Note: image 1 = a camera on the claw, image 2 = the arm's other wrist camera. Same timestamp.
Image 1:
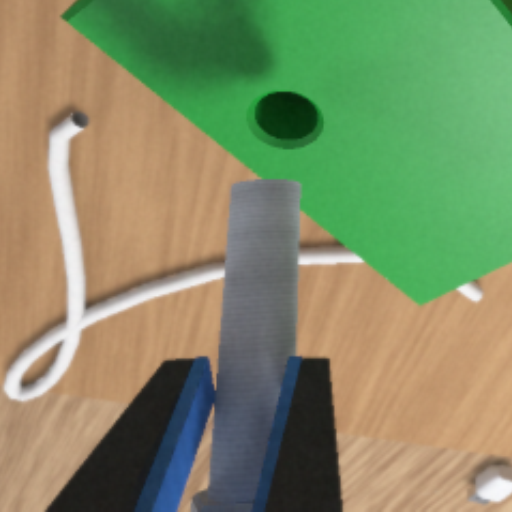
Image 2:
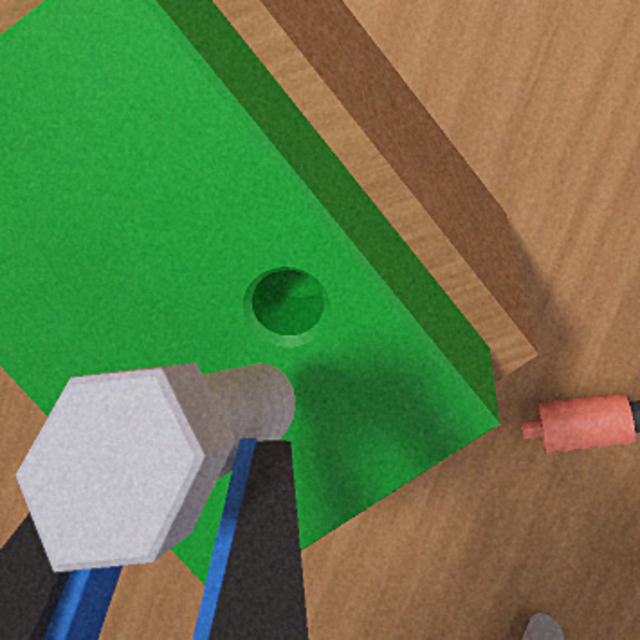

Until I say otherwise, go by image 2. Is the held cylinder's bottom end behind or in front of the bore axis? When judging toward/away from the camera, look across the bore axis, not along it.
Behind
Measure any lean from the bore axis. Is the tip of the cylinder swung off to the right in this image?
Yes.
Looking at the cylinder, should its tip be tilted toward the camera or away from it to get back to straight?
toward
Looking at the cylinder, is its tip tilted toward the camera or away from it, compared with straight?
away
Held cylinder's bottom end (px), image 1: (266, 185)
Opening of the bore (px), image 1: (285, 120)
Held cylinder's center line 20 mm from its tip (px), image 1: (258, 346)
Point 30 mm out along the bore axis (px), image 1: (240, 279)
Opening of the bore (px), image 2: (286, 307)
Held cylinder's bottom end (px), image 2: (257, 405)
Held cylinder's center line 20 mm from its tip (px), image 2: (207, 425)
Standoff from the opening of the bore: 16.9 mm
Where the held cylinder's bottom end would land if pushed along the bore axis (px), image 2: (282, 323)
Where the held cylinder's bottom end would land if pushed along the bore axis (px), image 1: (288, 108)
